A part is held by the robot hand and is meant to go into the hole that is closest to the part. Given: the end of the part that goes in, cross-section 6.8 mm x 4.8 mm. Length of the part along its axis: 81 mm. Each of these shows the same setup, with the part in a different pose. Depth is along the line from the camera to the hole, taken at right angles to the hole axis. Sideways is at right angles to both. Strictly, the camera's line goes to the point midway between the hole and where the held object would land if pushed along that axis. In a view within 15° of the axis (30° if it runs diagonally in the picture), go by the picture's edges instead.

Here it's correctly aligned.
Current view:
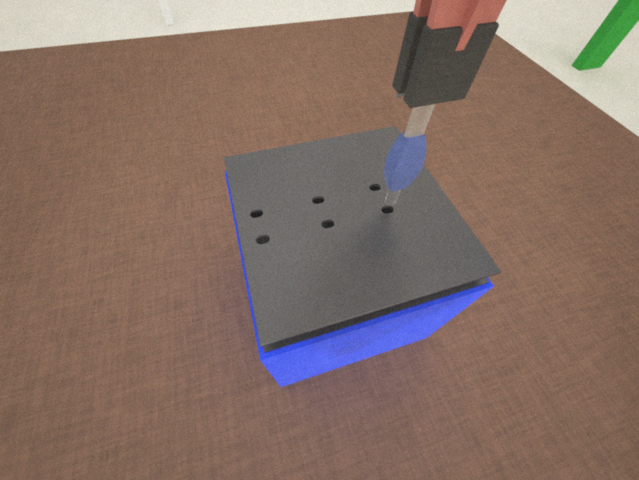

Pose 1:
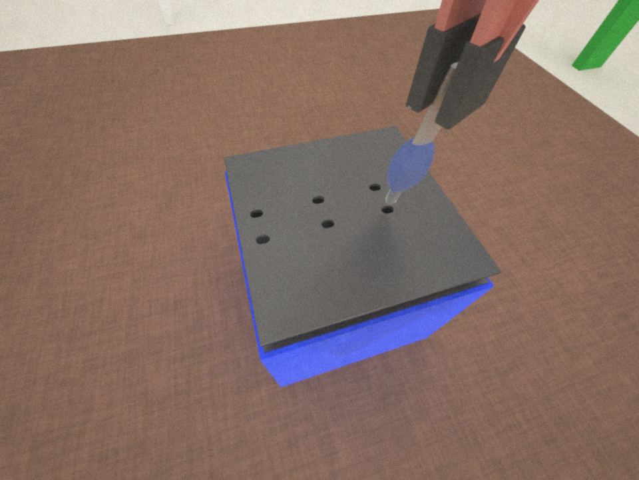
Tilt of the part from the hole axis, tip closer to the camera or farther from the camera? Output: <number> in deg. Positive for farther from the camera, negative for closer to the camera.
7
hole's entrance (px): (387, 209)
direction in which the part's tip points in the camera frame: [-0.07, 0.42, 0.91]

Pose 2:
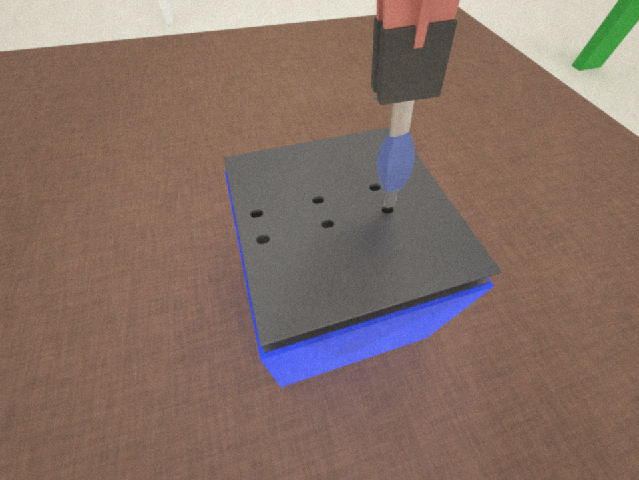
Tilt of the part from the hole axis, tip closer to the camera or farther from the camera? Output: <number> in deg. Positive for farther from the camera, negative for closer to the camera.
-2
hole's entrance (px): (387, 209)
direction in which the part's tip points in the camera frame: [0.10, 0.61, 0.79]

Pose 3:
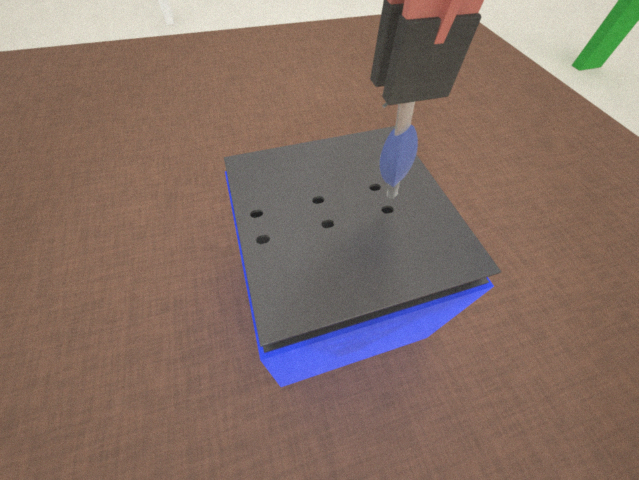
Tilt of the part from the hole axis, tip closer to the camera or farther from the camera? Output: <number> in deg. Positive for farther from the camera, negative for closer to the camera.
8
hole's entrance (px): (387, 209)
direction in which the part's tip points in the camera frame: [0.13, 0.47, 0.87]

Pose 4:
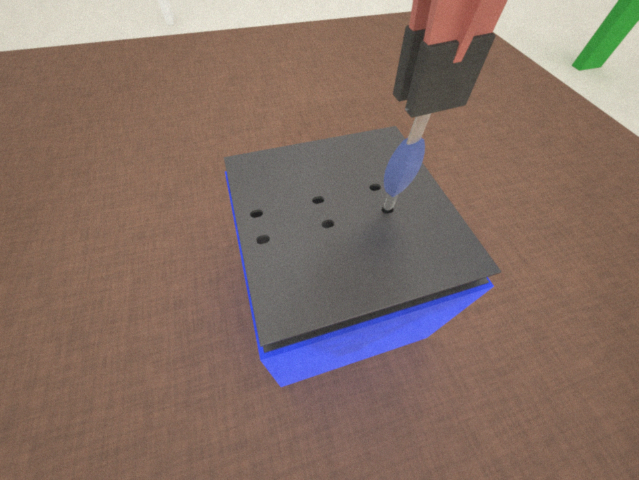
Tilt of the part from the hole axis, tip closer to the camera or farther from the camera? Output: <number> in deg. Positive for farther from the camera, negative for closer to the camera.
-2
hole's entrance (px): (387, 209)
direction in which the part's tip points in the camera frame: [-0.05, 0.56, 0.82]
